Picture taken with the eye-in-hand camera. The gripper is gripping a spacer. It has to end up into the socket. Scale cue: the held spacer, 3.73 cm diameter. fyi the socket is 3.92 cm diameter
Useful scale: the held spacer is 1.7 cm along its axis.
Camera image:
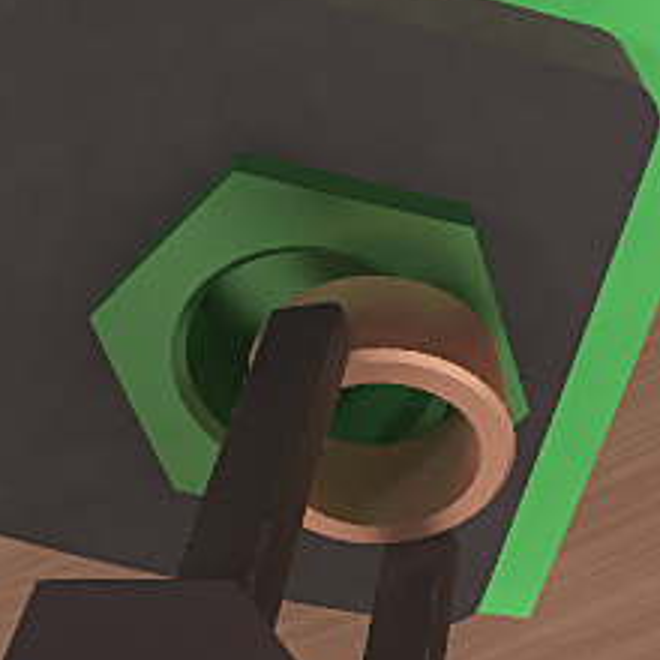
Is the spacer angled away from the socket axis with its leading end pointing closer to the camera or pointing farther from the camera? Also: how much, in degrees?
5 degrees closer
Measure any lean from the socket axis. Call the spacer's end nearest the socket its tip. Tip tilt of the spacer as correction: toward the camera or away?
As correction, the tip should be tilted 5° away from the camera.
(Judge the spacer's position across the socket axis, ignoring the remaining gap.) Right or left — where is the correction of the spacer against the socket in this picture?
Left
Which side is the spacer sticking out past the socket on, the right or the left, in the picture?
right
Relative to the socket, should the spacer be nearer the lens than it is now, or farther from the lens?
Farther
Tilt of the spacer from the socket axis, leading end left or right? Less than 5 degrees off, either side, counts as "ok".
ok
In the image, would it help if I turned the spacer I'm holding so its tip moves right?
Yes
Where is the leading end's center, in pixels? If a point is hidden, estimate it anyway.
(375, 378)
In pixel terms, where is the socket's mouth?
(311, 370)
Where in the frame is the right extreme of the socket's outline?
(440, 378)
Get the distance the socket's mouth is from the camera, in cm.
17.5 cm
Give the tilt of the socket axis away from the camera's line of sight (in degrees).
35
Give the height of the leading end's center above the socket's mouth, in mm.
4
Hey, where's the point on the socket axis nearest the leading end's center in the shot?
(310, 386)
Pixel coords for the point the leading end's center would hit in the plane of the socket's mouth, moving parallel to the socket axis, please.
(375, 362)
